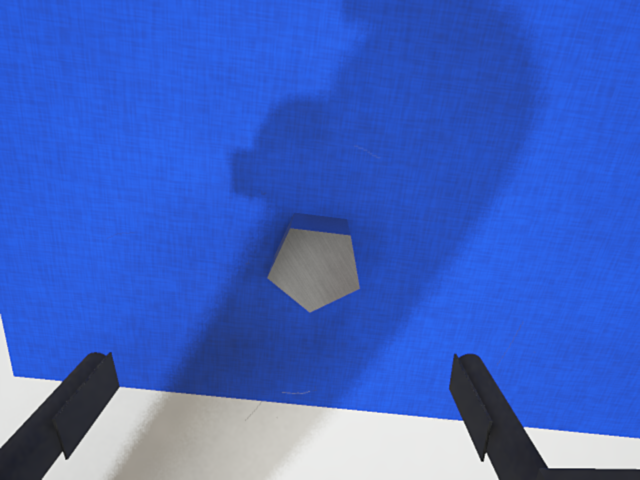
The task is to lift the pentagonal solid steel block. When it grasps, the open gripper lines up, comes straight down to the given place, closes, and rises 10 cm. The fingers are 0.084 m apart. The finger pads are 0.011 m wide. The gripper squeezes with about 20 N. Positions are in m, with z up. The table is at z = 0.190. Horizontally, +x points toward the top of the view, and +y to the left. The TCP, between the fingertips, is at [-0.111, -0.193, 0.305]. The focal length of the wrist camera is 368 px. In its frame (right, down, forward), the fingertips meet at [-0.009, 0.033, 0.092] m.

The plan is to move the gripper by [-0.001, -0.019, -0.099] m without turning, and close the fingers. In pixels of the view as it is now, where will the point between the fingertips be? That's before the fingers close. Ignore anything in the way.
[341, 237]

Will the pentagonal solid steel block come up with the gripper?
Yes.
